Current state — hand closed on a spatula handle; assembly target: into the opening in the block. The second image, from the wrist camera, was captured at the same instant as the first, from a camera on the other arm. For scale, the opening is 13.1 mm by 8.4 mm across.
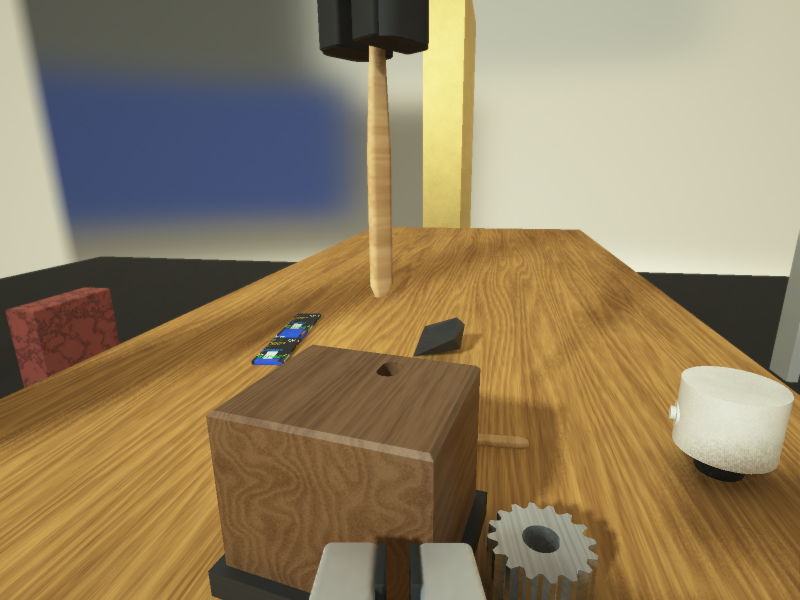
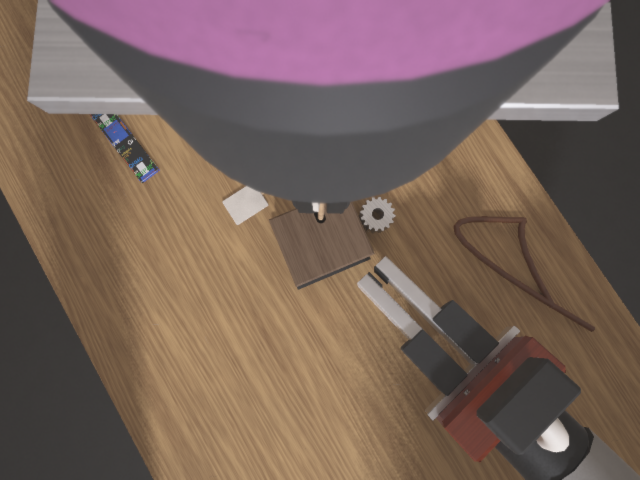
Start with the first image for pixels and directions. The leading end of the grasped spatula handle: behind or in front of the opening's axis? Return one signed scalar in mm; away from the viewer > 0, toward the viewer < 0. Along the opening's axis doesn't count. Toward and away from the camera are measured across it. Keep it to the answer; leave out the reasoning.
-4.0
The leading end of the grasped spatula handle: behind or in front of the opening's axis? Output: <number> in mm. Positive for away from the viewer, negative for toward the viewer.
-4.0
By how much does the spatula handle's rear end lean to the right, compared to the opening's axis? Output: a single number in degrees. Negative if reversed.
0
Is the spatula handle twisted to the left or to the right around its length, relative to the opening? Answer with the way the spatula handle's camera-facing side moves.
Left
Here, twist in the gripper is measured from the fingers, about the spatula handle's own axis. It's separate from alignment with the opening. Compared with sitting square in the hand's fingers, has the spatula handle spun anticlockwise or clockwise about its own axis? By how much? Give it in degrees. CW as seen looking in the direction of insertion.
Clockwise, 10°
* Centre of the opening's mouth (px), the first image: [390, 368]
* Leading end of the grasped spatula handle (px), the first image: [381, 295]
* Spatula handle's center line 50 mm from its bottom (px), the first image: [378, 142]
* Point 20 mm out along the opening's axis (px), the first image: [389, 317]
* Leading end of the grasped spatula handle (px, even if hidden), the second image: [321, 215]
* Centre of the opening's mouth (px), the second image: [319, 216]
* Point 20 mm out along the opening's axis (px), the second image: [319, 211]
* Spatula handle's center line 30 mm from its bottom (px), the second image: [321, 207]
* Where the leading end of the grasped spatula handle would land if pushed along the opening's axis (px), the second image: [321, 221]
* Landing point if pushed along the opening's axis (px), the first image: [383, 373]
